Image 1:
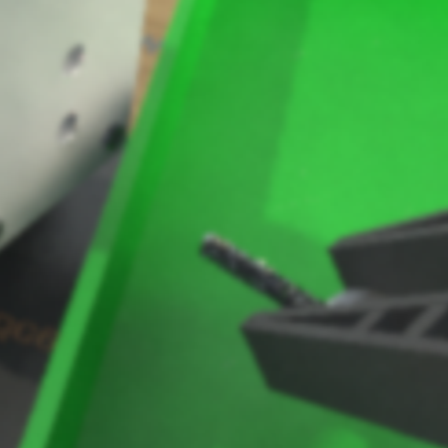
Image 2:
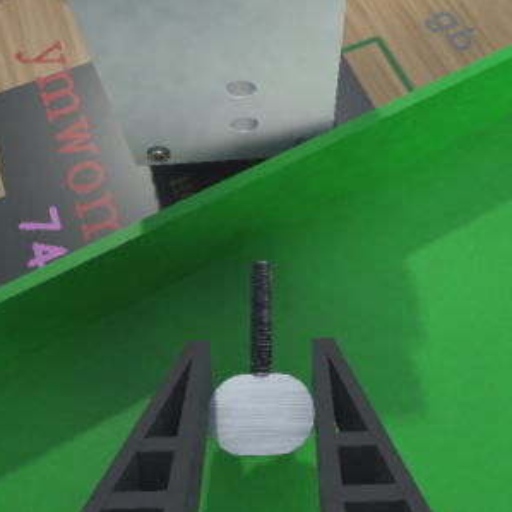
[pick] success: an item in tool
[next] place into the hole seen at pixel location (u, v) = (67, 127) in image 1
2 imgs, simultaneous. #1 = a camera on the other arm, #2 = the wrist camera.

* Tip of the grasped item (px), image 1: (206, 244)
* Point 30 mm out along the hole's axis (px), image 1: (240, 223)
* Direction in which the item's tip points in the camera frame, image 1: [-0.71, -0.45, 0.55]
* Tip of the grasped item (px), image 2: (261, 264)
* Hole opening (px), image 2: (244, 124)
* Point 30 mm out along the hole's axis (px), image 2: (251, 279)
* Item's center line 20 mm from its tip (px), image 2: (261, 381)
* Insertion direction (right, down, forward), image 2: [-0.07, -0.85, 0.53]
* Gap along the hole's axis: 25 mm
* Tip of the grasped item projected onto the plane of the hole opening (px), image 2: (255, 146)
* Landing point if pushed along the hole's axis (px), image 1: (70, 167)
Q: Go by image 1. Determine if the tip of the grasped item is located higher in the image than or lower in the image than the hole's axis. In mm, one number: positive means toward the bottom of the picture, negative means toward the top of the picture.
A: 5
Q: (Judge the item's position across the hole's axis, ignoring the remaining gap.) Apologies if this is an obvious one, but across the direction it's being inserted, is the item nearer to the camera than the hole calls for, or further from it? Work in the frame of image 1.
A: further
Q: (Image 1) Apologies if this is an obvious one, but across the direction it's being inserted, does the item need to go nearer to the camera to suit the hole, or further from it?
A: nearer
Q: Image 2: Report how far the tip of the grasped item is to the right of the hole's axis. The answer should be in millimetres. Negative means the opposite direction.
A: 2
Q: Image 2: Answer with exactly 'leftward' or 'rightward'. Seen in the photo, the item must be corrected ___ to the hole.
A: leftward
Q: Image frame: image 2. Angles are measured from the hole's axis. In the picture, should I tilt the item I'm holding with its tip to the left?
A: Yes
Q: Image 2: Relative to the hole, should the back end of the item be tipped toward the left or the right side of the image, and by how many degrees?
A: Toward the right side, 3 degrees
